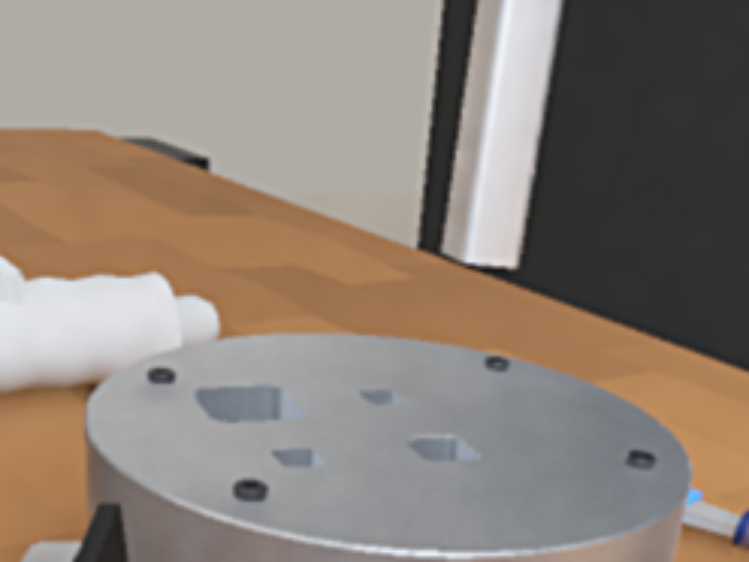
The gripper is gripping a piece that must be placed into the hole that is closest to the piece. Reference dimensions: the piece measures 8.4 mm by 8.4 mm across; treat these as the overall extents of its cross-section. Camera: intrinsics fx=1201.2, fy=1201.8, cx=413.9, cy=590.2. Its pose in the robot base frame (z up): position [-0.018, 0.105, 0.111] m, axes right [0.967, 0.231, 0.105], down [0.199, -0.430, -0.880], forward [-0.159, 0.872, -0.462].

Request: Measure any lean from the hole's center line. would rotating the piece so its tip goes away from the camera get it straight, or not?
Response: yes

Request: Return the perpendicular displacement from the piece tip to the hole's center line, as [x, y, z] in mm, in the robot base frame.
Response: [-1.9, 0.4, 0.0]

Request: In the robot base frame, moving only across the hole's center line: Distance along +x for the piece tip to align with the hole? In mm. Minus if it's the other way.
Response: -2

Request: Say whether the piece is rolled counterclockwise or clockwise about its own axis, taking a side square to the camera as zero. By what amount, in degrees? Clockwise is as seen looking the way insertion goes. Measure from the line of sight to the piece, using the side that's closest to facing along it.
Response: Counterclockwise, 24°

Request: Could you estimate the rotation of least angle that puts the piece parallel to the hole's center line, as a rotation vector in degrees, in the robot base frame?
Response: [5, -1, 0]

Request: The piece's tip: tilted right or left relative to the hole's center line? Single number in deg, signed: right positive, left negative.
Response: -2

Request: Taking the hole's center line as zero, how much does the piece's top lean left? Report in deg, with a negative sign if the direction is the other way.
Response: -2

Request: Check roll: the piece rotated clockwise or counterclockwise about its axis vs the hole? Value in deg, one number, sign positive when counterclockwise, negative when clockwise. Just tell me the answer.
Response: -5

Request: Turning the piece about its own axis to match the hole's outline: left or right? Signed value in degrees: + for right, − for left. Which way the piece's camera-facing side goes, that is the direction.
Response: 5

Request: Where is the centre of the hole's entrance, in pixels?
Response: [442, 448]

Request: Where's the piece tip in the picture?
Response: [479, 259]

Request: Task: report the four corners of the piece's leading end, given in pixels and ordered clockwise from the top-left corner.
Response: [438, 250], [496, 256], [521, 267], [462, 262]

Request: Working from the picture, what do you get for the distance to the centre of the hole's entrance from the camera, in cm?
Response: 17.2 cm

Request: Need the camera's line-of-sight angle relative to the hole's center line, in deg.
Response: 69°

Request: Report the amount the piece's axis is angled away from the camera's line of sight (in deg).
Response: 83°

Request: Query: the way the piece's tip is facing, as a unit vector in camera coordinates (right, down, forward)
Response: [-0.14, 0.91, 0.39]

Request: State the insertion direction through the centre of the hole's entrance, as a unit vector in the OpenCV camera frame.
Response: [-0.11, 0.88, 0.46]

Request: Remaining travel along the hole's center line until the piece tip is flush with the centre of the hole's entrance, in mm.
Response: 27 mm

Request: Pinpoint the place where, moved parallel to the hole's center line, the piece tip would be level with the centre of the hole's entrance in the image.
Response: [454, 451]
